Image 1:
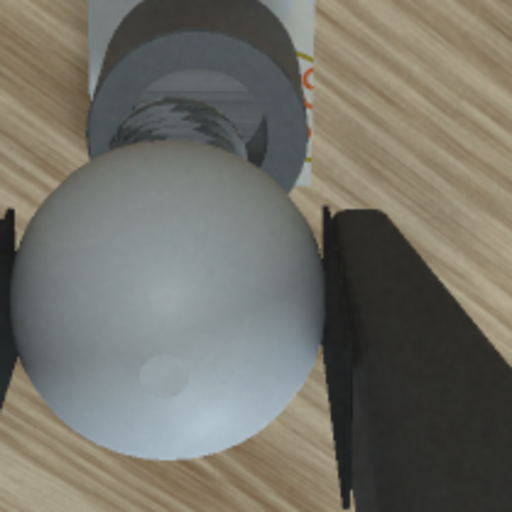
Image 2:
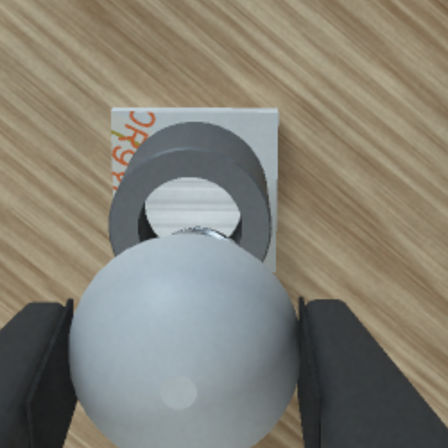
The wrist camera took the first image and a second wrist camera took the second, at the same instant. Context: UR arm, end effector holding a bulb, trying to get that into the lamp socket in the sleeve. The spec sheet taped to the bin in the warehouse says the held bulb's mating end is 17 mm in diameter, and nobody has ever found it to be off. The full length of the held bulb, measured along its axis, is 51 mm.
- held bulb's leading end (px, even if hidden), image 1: (177, 161)
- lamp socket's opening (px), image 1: (197, 137)
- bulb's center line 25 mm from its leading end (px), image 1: (171, 250)
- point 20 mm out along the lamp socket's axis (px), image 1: (193, 191)
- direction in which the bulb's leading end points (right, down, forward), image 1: [-0.03, -0.37, 0.93]
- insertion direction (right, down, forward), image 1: [-0.01, -0.33, 0.94]
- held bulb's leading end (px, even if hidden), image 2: (198, 275)
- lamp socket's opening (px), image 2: (190, 228)
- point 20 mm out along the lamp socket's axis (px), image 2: (185, 261)
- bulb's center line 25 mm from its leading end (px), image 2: (190, 323)
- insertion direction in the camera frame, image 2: [-0.01, -0.29, 0.96]
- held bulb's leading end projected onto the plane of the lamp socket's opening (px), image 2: (201, 244)
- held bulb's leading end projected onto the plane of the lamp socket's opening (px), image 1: (181, 115)
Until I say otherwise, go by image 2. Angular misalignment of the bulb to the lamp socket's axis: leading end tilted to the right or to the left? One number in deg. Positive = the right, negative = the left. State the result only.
1
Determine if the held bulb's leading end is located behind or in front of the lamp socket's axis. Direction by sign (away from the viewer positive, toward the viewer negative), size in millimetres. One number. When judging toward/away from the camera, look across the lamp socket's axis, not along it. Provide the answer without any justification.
3
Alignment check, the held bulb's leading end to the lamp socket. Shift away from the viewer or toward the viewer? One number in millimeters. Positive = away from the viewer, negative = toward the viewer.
-3
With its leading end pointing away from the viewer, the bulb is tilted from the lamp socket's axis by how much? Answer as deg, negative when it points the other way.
2
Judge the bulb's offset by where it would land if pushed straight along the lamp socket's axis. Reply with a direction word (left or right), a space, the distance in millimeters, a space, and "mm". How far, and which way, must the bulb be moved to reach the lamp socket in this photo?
left 2 mm
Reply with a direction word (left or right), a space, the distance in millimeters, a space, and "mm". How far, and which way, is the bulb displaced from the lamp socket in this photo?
right 2 mm
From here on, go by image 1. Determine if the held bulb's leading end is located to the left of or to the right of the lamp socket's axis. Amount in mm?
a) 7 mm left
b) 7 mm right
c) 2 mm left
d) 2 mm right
c
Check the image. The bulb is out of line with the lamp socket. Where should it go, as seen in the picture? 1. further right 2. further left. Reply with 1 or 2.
1
